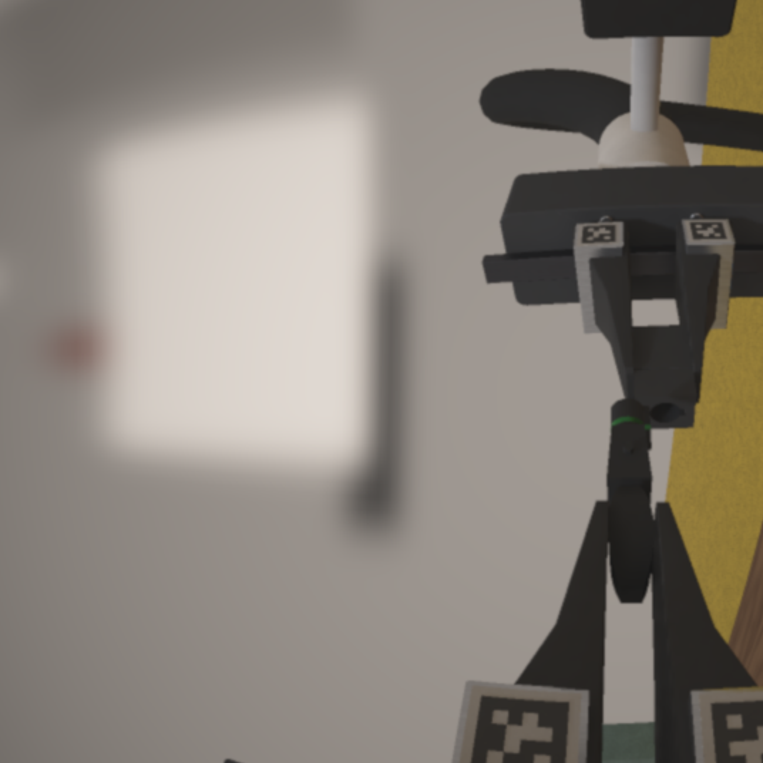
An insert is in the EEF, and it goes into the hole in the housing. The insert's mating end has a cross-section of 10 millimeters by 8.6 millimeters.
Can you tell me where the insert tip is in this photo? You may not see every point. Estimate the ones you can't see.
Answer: (627, 409)
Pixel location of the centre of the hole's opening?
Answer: (665, 413)
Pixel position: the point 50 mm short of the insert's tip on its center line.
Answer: (631, 591)
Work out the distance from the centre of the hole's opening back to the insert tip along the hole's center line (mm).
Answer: 11.9 mm
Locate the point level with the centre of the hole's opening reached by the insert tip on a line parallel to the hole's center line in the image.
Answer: (626, 375)
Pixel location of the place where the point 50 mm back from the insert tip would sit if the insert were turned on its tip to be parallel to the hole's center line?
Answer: (630, 592)
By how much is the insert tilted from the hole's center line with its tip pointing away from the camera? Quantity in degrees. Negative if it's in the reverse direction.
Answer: 0
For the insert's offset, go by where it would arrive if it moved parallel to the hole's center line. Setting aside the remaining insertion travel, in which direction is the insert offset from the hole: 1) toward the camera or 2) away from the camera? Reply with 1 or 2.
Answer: 1
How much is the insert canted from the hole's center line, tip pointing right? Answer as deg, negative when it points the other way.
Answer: 0
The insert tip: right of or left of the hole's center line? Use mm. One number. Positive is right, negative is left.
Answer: -10.4
